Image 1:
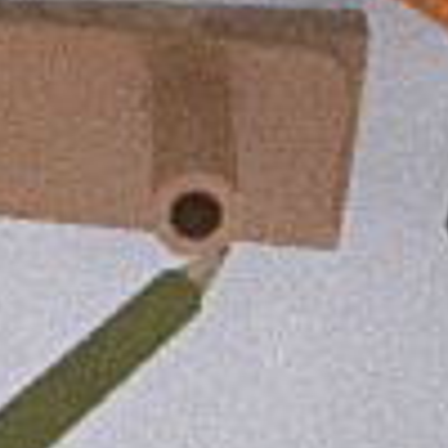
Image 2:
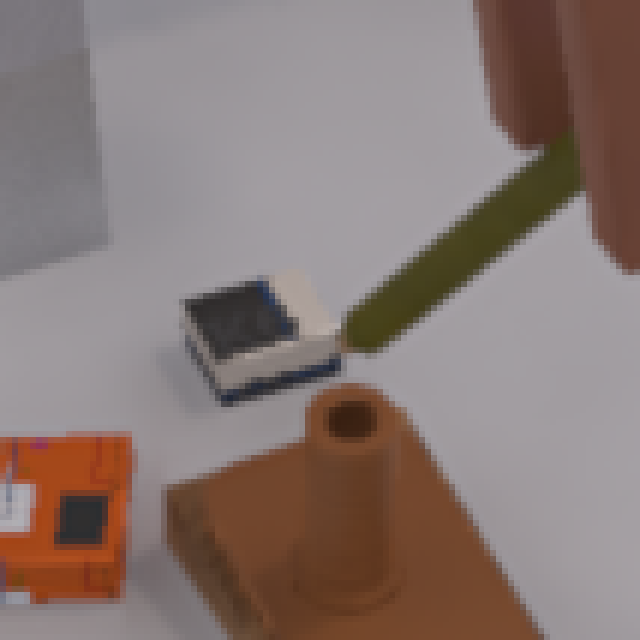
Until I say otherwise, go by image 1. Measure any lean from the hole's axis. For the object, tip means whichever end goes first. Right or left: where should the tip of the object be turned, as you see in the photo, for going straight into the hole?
left
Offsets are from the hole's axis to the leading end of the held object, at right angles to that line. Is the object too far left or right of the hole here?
right
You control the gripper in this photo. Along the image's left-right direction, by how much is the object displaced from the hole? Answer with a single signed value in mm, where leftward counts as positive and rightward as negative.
-4 mm
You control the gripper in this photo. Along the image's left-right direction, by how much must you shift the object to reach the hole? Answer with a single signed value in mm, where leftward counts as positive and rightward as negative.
+4 mm
